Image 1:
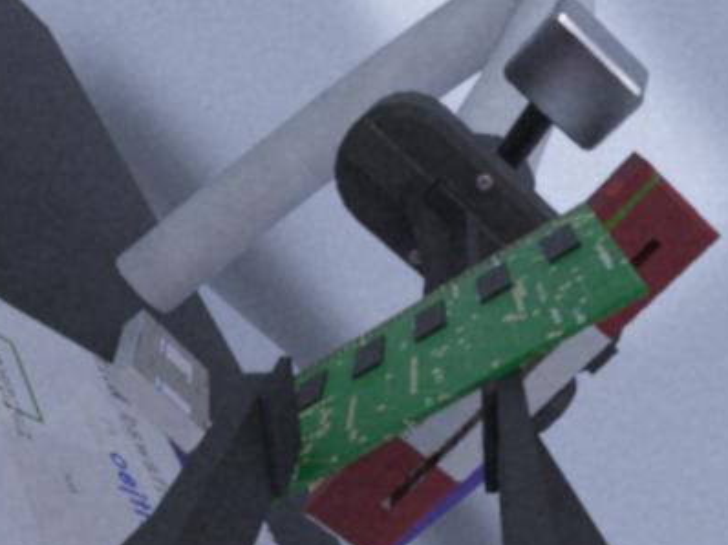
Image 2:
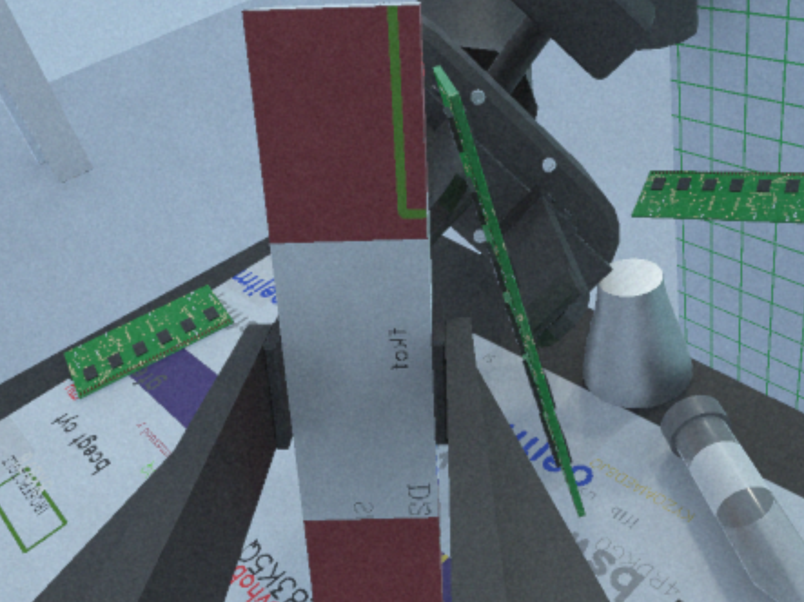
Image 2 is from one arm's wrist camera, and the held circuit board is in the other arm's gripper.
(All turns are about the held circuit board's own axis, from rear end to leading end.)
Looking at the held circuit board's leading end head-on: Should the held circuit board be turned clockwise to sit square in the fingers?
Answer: No

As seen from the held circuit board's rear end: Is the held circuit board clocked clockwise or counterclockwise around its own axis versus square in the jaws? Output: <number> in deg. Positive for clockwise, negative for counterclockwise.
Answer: -30

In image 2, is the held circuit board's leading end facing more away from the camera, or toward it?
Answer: Toward

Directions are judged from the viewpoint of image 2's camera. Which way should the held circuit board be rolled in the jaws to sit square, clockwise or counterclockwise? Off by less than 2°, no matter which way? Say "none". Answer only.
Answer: Counterclockwise

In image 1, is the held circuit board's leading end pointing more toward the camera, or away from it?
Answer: Away
